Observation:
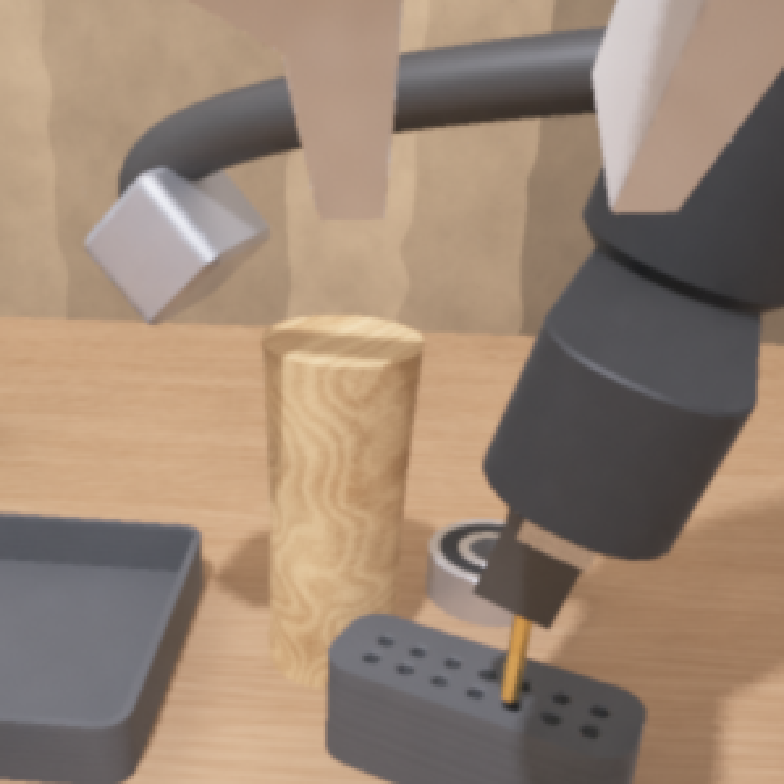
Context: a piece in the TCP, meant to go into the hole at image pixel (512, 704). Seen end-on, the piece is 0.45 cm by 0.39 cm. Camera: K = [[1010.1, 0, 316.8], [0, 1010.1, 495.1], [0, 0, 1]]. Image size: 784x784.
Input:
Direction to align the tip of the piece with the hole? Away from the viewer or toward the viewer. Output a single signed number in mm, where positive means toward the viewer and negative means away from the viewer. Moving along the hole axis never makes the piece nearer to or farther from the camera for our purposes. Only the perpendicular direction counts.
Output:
-3
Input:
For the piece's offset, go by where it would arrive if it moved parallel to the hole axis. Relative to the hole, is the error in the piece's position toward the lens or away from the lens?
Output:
Toward the lens
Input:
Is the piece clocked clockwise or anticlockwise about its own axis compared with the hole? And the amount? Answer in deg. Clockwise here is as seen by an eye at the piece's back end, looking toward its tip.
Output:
Hard to tell from this view: probably between 30° clockwise and 22° anticlockwise. A closer look or another angle would help.
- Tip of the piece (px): x=509, y=696
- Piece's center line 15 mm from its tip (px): x=518, y=643
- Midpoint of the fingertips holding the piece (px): x=521, y=585
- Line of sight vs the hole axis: 52°
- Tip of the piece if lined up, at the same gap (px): x=514, y=690
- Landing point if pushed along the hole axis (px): x=507, y=711
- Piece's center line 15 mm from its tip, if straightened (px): x=516, y=643
